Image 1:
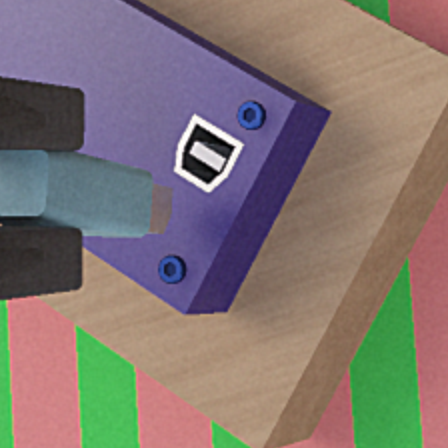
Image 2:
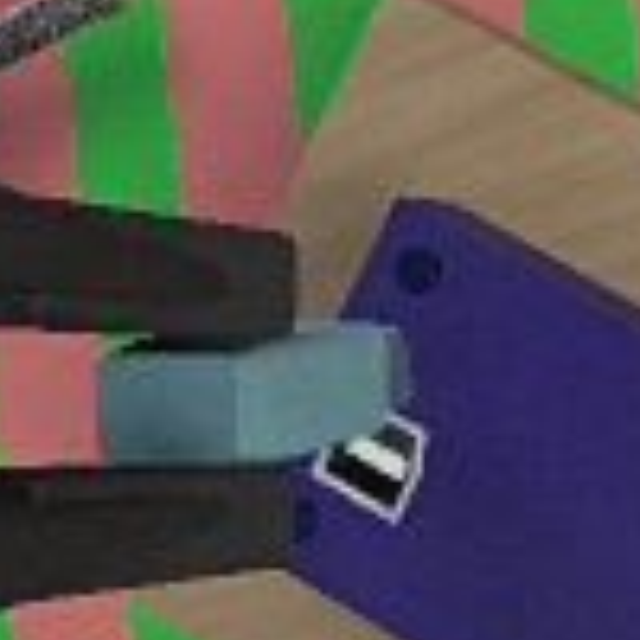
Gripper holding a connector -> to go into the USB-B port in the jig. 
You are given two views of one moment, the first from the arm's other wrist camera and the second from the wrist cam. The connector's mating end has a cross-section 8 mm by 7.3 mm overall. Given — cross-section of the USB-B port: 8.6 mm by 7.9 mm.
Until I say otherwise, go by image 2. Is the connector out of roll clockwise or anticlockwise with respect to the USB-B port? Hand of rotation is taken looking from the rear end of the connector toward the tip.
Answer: anticlockwise

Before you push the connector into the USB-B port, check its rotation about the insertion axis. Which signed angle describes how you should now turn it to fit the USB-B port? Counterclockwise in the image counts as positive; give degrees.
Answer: -28.3°

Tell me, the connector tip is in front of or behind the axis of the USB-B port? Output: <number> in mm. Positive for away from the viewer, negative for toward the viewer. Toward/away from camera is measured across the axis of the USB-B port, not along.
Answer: -5

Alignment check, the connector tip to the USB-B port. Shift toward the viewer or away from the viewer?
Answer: away

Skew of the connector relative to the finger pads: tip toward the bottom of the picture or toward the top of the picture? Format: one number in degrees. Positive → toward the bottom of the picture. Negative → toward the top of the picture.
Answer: -6.3

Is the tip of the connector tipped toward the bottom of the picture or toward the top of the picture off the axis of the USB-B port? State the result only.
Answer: up

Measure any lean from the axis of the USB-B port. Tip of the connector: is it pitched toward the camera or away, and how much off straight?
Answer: Toward, 2.0°

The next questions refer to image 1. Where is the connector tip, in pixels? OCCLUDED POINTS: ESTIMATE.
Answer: [149, 211]

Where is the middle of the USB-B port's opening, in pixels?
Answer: [205, 155]

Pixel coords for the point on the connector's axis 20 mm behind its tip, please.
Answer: [80, 197]

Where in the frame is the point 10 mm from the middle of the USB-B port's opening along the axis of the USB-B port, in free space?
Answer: [174, 150]

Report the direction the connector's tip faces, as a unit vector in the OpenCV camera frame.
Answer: [0.32, 0.13, 0.94]

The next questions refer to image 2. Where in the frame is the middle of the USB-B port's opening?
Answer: [374, 456]

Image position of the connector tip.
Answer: [373, 365]

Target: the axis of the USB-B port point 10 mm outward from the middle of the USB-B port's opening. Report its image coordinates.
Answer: [331, 464]

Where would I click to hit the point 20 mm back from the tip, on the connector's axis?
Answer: [273, 386]

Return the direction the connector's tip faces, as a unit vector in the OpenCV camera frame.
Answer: [0.24, -0.09, 0.97]

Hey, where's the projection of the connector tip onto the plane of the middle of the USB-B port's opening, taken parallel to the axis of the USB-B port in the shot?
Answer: [412, 362]

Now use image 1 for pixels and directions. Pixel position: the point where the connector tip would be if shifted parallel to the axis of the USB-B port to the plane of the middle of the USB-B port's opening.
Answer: [180, 213]

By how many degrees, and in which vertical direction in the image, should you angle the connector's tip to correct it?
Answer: 3.5° up

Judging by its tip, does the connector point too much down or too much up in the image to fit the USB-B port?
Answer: down
